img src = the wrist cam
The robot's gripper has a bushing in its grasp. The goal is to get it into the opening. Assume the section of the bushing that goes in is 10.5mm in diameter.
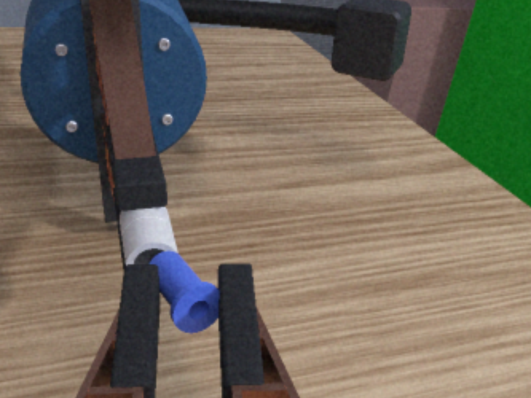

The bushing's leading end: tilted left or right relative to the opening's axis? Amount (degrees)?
16.1 degrees left

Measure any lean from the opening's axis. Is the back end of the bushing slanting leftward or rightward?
It slants rightward.

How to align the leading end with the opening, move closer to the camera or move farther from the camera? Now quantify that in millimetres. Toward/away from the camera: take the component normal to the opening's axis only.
0.7 mm closer

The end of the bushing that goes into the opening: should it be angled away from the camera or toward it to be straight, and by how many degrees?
Toward the camera, 2.4°

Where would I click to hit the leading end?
[165, 267]

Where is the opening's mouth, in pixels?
[153, 264]

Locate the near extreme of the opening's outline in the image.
[149, 248]

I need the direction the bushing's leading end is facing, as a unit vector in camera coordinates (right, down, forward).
[-0.46, -0.48, 0.75]

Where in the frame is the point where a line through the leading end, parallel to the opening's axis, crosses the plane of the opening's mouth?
[164, 264]
